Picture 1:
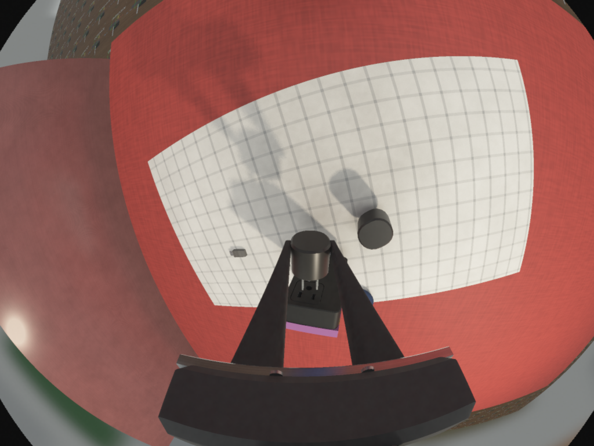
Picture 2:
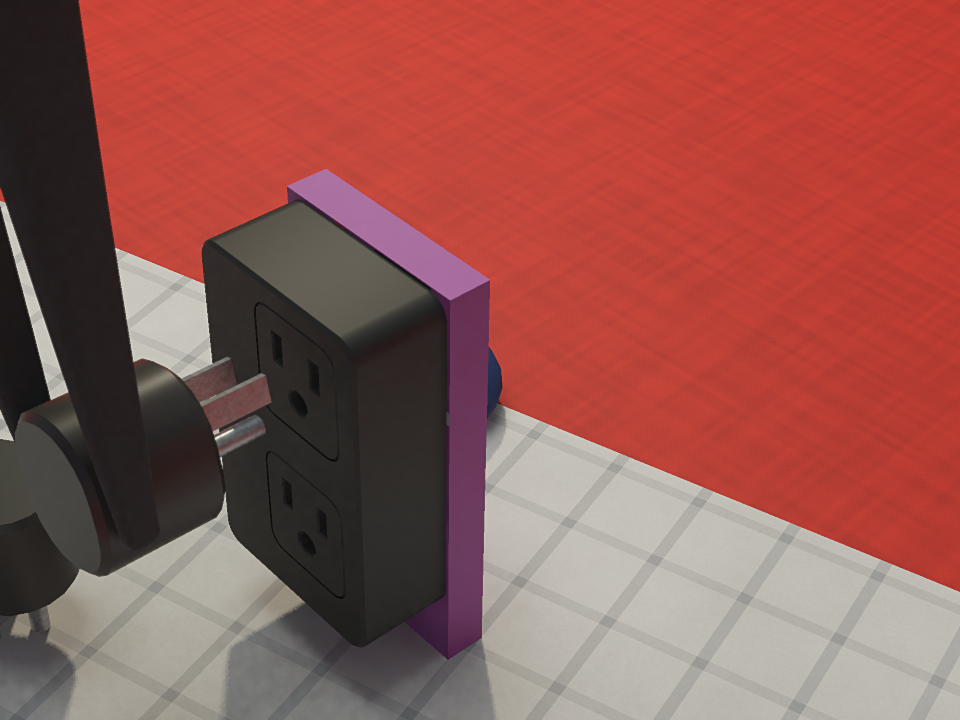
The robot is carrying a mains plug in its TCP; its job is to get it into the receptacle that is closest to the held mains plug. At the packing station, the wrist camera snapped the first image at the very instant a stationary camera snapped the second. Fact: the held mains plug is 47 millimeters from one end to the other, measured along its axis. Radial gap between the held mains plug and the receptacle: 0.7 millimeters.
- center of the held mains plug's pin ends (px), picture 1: (309, 284)
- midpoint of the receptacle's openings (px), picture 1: (307, 291)
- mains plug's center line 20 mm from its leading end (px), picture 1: (309, 267)
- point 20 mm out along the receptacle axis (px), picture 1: (308, 275)
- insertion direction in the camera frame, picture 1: [0.00, 0.90, 0.43]
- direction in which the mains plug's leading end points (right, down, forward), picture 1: [0.00, 0.90, 0.44]
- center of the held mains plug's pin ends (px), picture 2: (255, 399)
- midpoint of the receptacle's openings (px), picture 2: (296, 382)
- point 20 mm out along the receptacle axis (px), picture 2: (218, 422)
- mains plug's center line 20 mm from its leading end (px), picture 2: (175, 439)
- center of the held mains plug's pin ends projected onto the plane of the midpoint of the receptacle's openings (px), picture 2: (292, 380)
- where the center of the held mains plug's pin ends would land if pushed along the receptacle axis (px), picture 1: (309, 291)
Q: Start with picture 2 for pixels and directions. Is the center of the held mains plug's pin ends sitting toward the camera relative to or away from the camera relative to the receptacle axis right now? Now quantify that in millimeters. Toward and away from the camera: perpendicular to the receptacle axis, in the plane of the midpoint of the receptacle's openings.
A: 1.2 mm away
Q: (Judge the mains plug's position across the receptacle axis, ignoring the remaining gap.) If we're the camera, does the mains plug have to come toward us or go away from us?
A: toward us
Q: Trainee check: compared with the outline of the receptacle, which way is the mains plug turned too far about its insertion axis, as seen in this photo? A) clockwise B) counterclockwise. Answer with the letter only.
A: B
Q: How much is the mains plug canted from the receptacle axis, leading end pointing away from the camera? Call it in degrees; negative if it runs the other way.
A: 1
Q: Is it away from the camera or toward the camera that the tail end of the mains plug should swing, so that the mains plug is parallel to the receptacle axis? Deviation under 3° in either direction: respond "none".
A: none
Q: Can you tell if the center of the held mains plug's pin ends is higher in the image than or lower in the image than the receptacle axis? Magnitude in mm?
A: 0.7 mm higher
